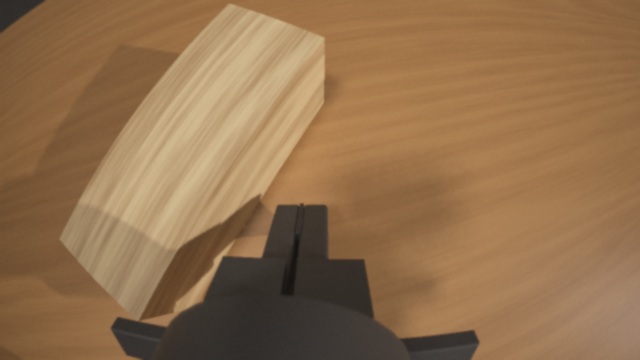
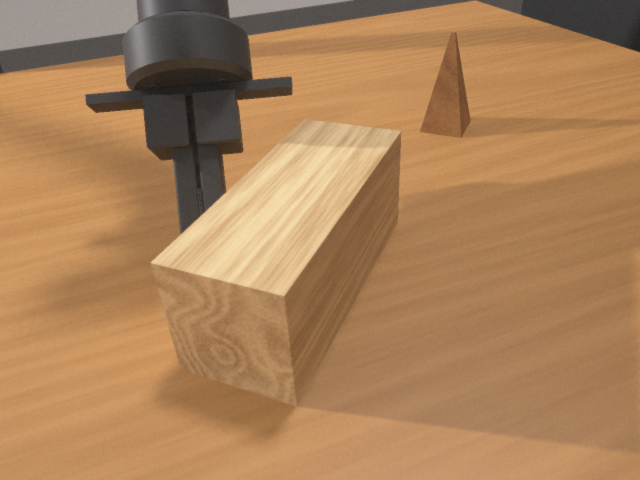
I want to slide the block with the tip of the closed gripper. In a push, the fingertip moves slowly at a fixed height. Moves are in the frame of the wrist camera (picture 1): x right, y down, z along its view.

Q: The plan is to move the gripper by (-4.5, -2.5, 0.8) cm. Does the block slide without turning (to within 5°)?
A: Yes

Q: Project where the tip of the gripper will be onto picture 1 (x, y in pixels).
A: (216, 170)

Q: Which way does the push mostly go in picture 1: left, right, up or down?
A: left

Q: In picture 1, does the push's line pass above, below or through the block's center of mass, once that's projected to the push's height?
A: Through it
